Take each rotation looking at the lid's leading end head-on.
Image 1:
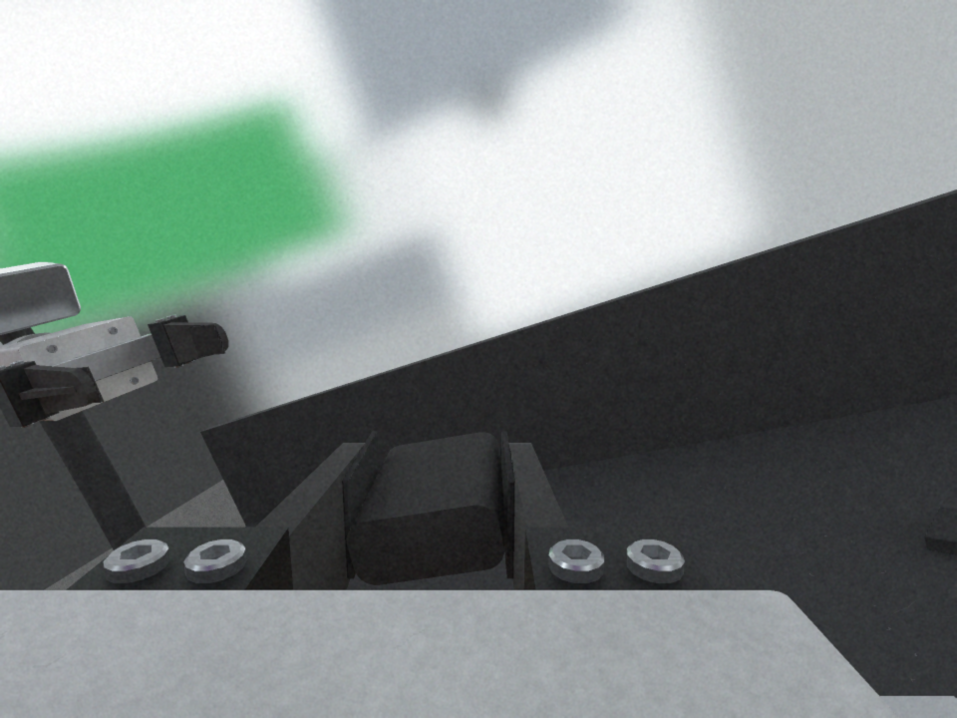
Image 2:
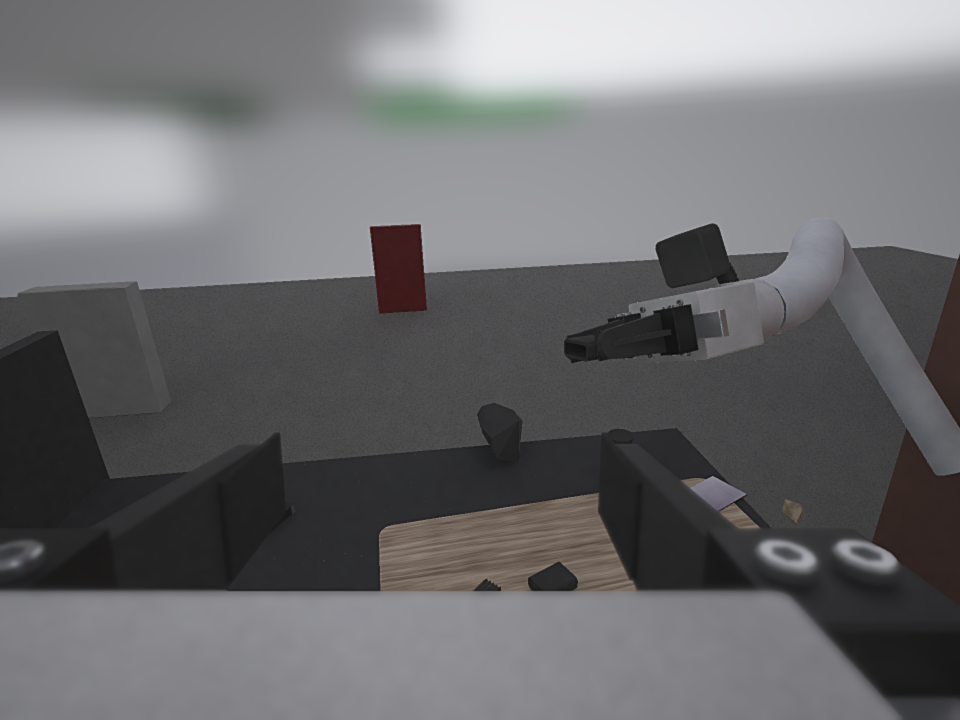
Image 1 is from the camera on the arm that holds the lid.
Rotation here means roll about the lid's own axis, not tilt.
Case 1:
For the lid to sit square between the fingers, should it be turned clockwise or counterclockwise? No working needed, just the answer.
counterclockwise
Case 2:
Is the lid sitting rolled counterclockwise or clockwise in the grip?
clockwise
